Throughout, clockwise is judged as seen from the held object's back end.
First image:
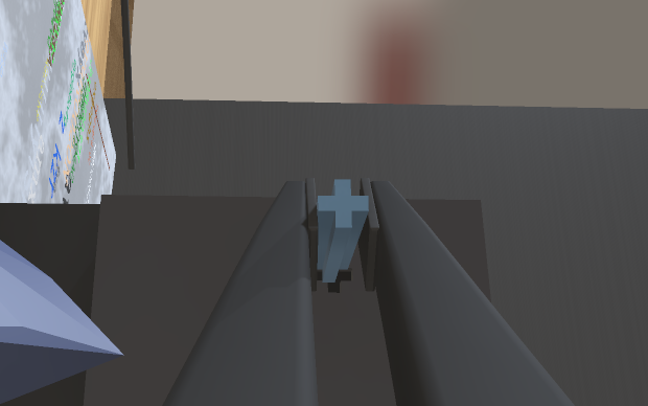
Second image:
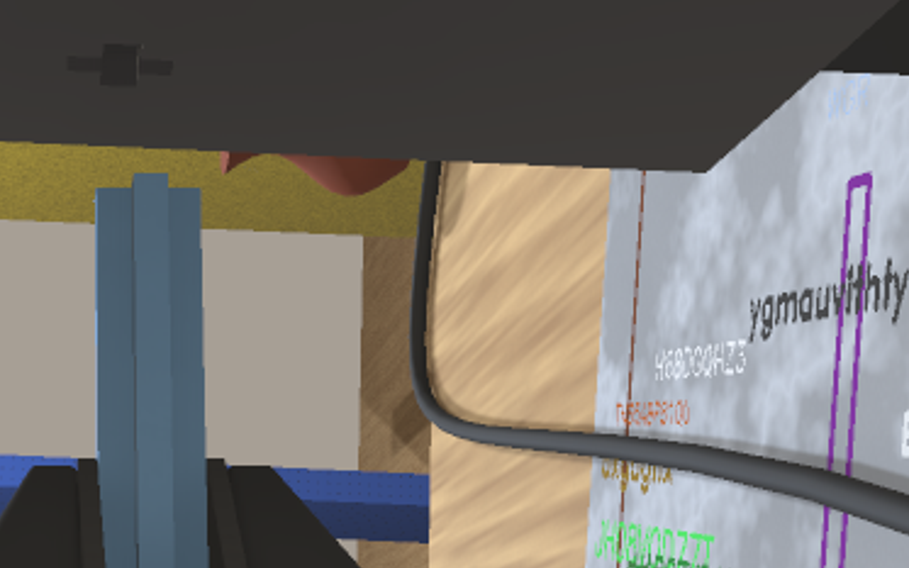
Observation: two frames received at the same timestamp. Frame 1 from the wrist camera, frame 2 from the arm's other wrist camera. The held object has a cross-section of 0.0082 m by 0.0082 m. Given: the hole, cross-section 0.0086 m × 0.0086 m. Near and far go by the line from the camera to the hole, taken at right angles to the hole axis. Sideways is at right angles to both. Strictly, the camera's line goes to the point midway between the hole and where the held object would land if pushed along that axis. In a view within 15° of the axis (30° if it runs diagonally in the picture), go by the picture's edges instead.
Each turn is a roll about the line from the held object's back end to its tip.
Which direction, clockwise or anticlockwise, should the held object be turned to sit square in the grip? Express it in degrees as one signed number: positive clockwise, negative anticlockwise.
0
